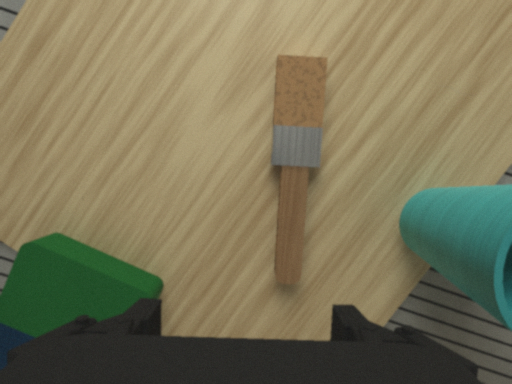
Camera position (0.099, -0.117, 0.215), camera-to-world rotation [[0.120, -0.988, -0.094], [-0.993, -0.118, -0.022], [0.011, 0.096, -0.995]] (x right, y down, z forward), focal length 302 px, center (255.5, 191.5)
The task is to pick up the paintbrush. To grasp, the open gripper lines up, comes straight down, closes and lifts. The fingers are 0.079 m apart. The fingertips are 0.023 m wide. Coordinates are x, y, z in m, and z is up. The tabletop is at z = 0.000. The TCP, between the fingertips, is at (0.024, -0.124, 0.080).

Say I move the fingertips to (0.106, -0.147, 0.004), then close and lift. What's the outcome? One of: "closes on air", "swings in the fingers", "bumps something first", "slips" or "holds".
holds

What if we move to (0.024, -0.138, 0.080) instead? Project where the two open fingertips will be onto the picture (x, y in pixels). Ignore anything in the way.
(192, 325) and (360, 330)

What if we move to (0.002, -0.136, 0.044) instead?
(198, 326) and (330, 330)

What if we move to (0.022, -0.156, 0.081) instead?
(229, 333) and (397, 338)

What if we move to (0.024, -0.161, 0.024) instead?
(244, 283) and (364, 287)

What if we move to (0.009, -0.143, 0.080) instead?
(200, 356) and (367, 360)

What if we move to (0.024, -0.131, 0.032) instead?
(196, 283) and (322, 287)
